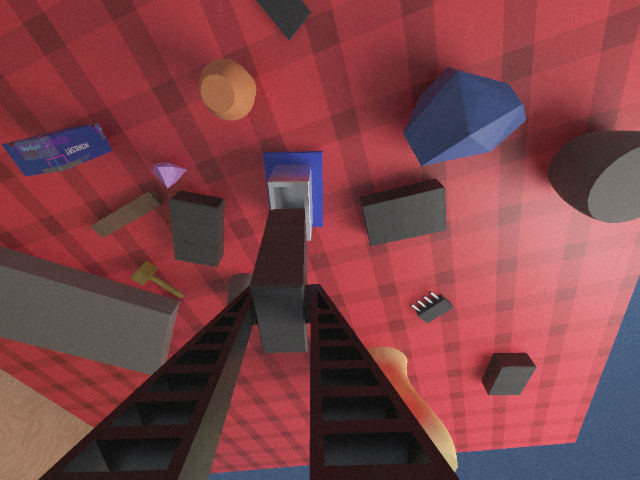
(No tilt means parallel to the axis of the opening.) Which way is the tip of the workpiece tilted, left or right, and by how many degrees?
Left, 3 degrees
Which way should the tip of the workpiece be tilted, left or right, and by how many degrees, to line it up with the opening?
Right, 3 degrees
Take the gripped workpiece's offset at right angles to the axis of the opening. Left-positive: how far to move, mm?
3.0 mm
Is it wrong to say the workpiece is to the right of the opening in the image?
No
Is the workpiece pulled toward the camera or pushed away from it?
pulled
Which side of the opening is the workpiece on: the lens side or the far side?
the lens side
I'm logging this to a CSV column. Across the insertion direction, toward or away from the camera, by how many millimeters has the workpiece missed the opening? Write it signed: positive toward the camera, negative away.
4.8
